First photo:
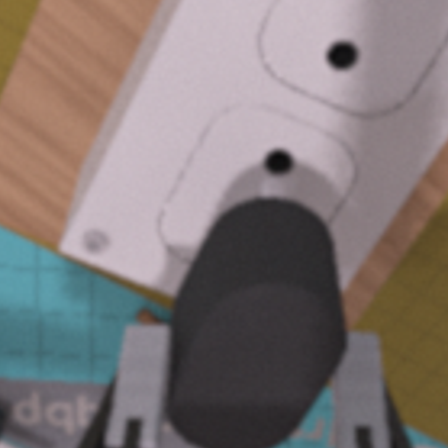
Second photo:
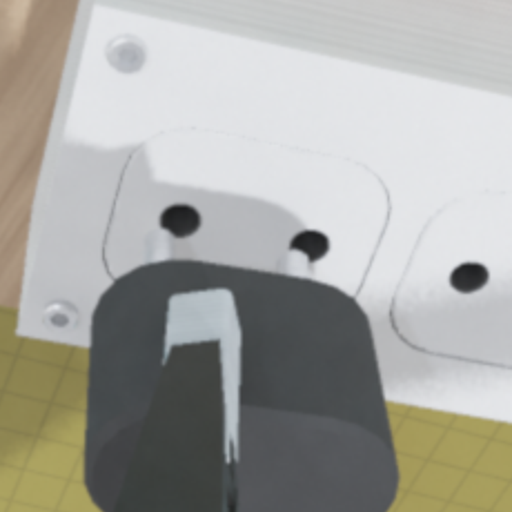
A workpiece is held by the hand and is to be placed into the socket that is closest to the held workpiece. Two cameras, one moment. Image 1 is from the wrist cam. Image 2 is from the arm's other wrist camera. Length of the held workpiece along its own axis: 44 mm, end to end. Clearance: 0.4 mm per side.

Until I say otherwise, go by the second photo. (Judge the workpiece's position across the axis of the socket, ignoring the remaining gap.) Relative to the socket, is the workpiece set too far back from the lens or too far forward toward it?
Too far forward toward the lens, 0.7 mm.
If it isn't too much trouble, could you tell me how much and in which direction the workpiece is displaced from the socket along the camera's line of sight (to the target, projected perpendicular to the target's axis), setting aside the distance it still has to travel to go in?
0.7 mm toward the camera
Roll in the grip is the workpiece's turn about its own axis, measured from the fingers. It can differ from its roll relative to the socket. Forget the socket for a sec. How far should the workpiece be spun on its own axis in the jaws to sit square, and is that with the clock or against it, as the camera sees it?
23 degrees against the clock
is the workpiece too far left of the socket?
yes
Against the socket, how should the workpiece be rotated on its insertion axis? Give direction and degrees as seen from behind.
Clockwise 2°
